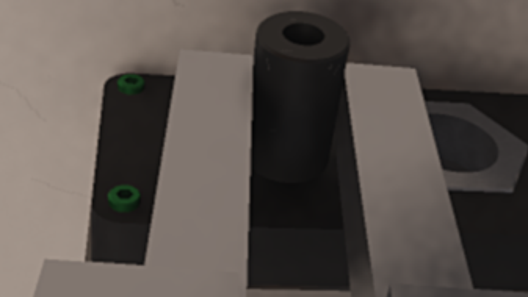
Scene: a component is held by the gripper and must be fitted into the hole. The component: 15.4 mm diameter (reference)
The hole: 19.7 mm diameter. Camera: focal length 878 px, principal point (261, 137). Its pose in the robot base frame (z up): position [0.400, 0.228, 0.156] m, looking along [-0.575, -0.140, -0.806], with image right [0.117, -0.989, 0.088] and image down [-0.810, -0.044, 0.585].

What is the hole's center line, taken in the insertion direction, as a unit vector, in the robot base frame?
[-1.00, 0.00, 0.00]

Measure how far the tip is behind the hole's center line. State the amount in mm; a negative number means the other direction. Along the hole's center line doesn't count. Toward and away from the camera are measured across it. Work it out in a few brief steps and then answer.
Tip at (286, 154), hole at (448, 141)
Gap along the axis ≈ 2.1 mm
Pushed straight in, it lands at (284, 163)
Its miss has a component of 58.3 px toward the viewer
Scale that way ≈ 3.03 px/mm
Offset = 58.3 / 3.03 = 19.2 mm
Answer: -19.2

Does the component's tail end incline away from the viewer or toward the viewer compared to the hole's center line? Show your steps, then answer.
Tip at (286, 154)
20 mm back along its center line: (299, 62)
If it were straight, that would be at (302, 58)
The difference has a component of 3.8 px toward the viewer
At about 3.05 px/mm, that's 3.8 / 3.05 = 1.2 mm
Its tail end leans asin(1.2 / 20) = 3° that way, so its tip points away from the viewer
Answer: toward

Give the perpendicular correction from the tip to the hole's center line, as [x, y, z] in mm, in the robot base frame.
[0.0, -33.4, -9.2]
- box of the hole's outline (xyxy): [398, 113, 498, 172]
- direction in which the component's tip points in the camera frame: [-0.09, 0.78, 0.62]
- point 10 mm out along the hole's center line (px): (461, 99)
